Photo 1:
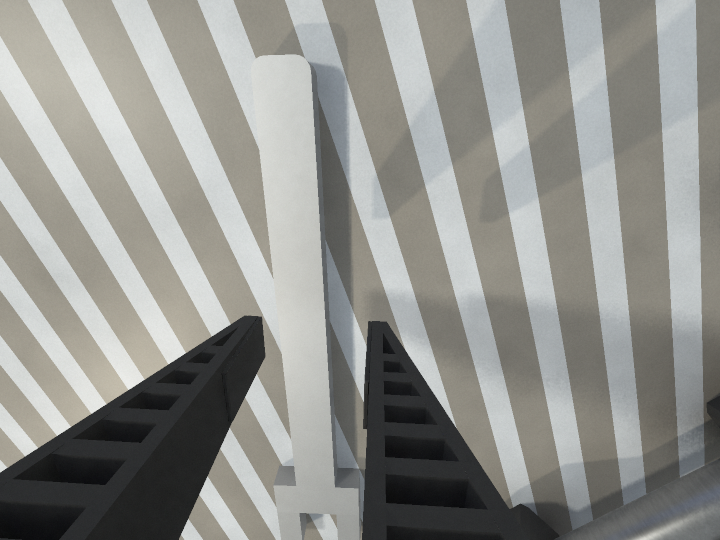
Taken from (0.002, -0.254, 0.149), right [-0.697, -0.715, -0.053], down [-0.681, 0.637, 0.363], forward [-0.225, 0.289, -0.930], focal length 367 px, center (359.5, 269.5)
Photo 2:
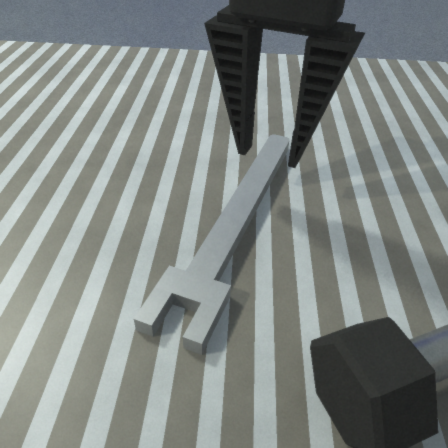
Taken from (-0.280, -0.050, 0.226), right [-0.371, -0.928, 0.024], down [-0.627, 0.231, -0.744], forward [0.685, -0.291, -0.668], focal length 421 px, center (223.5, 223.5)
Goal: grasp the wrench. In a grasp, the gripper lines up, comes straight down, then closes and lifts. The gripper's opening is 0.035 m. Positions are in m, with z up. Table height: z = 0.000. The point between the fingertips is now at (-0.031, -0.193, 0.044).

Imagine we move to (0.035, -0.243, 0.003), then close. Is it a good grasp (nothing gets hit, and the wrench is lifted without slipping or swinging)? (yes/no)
no

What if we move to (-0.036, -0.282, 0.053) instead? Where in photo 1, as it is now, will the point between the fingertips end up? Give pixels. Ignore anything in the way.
(573, 160)
